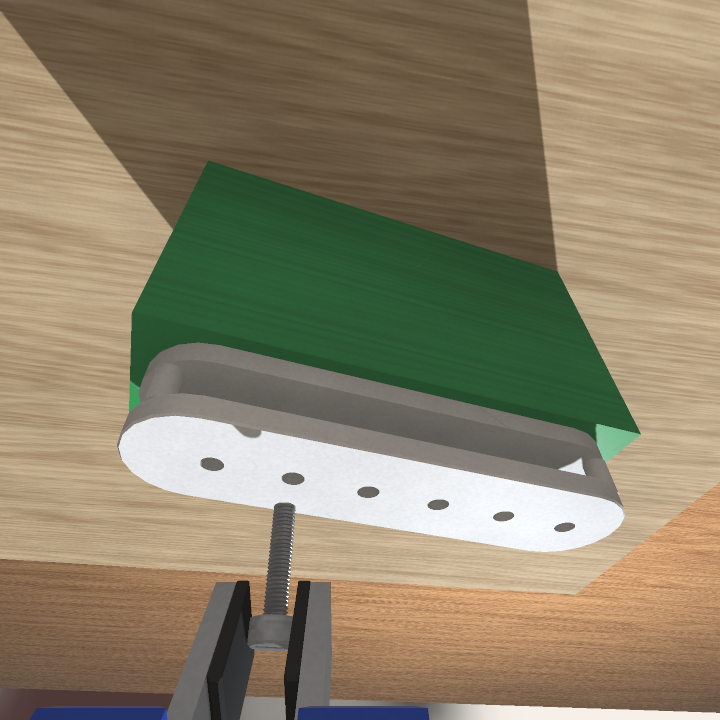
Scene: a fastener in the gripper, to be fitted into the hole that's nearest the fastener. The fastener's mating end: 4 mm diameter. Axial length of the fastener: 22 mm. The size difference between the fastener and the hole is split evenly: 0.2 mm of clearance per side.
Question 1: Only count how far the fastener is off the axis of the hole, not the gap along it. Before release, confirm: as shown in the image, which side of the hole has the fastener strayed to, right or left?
Left
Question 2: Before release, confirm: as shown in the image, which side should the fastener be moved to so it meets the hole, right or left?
Right
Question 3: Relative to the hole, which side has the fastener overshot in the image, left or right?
Left
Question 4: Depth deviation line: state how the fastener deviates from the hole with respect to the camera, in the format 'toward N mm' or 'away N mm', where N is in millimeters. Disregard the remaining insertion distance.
toward 3 mm
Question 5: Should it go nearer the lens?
No
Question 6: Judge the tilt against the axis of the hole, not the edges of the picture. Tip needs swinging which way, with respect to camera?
Away from the camera.
